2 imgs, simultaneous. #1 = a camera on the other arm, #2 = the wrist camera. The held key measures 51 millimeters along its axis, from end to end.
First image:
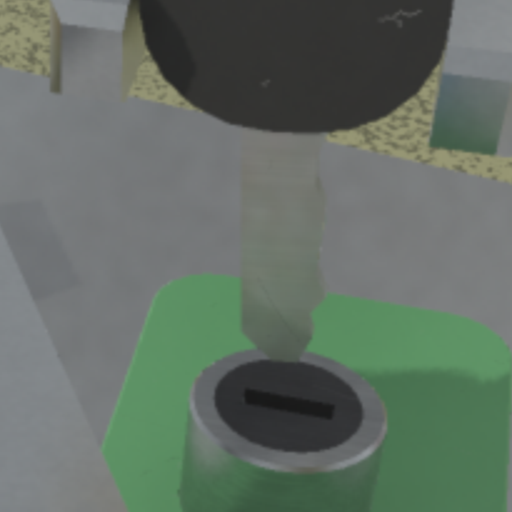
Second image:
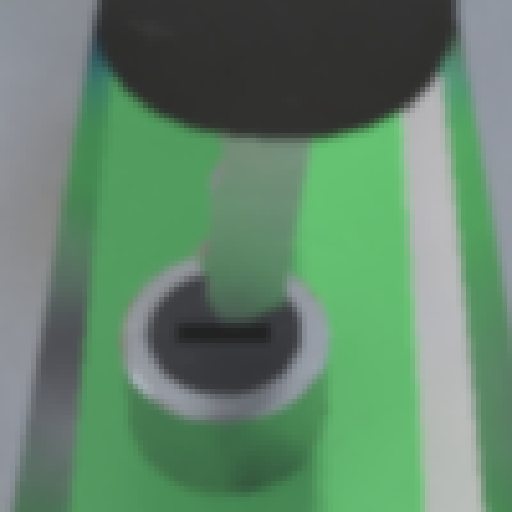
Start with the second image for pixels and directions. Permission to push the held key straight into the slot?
No. Tilt the held key's upper end 5.6° left, pivoting on its tip. Move the held key 0.9 mm left and 1.2 mm farther from the camera. Then guide it straight in.
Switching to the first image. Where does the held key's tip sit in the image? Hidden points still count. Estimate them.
[285, 356]
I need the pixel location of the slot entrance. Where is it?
[287, 404]
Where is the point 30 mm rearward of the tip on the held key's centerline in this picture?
[290, 73]
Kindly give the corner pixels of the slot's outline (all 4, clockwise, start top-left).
[244, 388], [334, 405], [332, 420], [241, 403]
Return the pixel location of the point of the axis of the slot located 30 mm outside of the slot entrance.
[327, 137]
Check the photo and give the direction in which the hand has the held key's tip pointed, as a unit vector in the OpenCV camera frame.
[0.11, 0.85, 0.51]
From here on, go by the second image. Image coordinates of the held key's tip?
[234, 311]
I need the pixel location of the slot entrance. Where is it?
[224, 332]
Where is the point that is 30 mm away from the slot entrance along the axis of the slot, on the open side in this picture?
[216, 104]
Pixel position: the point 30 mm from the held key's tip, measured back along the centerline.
[266, 81]
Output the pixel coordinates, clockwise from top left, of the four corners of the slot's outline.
[177, 321], [272, 322], [272, 343], [176, 342]
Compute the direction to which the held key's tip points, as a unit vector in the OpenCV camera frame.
[-0.10, 0.68, 0.72]
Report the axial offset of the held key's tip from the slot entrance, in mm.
4.8 mm
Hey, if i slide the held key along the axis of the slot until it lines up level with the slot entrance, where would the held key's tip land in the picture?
[235, 343]
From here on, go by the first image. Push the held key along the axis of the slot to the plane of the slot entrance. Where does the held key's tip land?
[279, 394]
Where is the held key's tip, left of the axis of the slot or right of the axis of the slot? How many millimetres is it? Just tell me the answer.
Left, 0.9 mm
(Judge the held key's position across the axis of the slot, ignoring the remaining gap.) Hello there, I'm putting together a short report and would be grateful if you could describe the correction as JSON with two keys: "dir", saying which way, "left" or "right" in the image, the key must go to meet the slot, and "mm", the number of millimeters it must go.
{"dir": "right", "mm": 0.9}
